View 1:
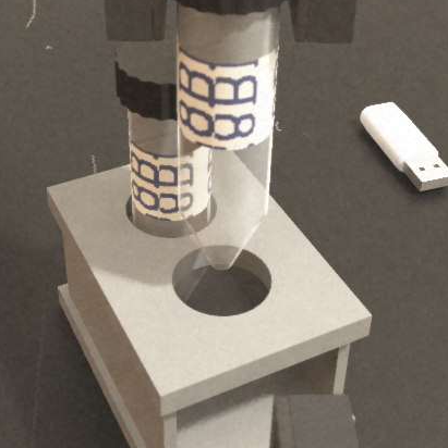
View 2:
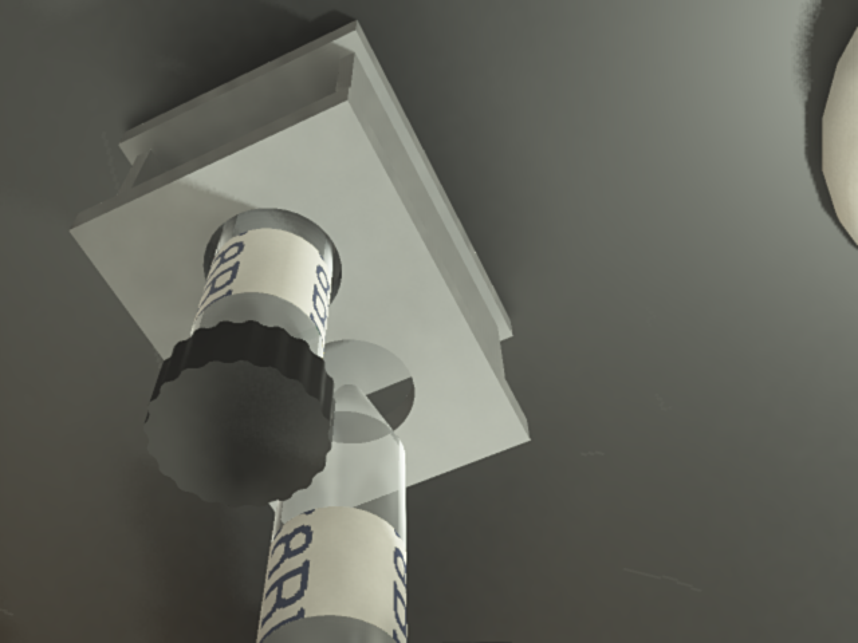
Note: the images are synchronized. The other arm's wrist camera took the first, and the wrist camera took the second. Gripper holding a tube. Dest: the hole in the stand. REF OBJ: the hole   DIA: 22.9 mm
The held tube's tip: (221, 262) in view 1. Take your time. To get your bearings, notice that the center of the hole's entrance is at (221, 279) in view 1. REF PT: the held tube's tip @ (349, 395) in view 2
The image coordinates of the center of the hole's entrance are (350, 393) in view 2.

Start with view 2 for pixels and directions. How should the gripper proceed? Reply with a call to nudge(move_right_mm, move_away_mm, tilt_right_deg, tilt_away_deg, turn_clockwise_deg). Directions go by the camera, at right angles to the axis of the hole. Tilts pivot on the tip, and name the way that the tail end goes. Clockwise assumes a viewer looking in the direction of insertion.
nudge(0.3, 1.9, 0, 0, 0)
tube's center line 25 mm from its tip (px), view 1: (223, 177)
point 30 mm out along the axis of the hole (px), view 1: (224, 176)
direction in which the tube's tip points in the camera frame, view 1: [-0.01, 0.82, 0.57]
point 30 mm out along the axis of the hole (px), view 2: (343, 506)
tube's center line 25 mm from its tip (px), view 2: (342, 490)
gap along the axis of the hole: 3 mm
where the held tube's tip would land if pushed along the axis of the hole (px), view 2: (349, 384)
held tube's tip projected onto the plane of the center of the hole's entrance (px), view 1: (221, 273)
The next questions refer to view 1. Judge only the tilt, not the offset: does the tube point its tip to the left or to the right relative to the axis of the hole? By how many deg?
0.0 deg
